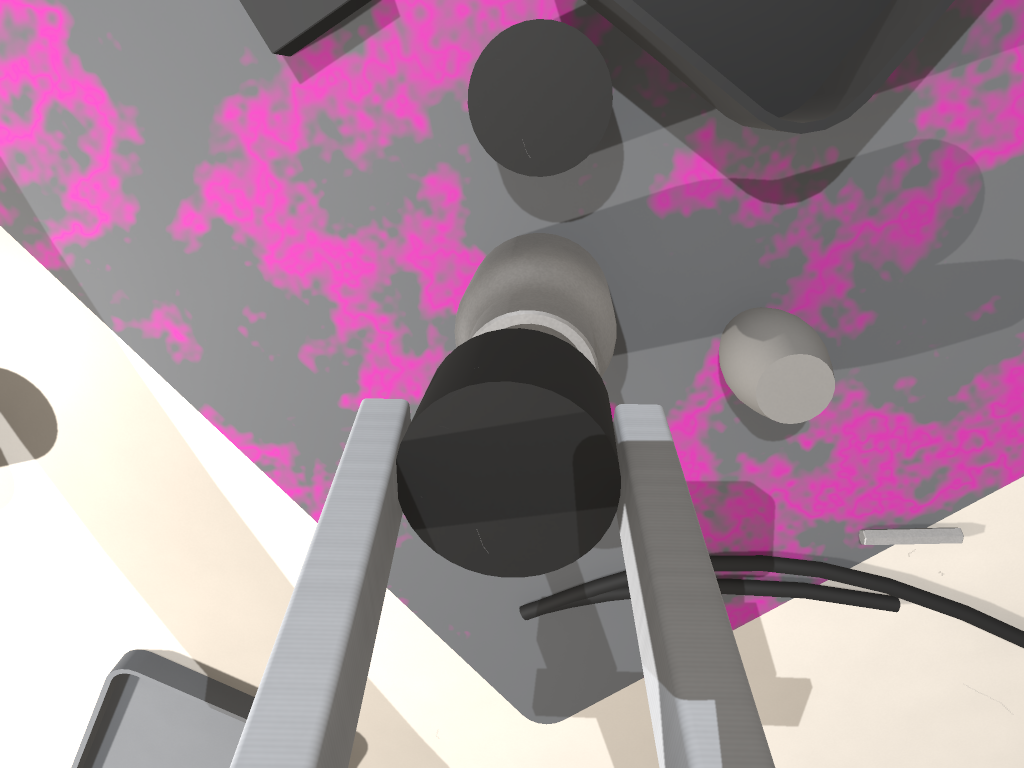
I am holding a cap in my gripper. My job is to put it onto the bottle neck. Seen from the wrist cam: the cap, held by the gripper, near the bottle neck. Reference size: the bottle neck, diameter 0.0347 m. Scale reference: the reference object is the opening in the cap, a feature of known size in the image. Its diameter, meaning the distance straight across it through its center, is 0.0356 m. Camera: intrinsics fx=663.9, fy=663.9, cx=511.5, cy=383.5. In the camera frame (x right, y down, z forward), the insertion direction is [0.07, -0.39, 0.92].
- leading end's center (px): [517, 416]
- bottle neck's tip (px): [529, 378]
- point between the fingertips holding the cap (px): [511, 435]
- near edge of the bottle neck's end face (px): [538, 314]
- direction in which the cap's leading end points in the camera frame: [0.07, -0.39, 0.92]
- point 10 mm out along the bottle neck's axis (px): [526, 395]

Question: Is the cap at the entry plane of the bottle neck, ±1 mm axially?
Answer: no
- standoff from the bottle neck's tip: 27.8 mm
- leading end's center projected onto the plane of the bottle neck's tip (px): [524, 367]

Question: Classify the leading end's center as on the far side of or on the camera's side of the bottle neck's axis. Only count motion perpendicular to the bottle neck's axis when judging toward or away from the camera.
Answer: camera's side
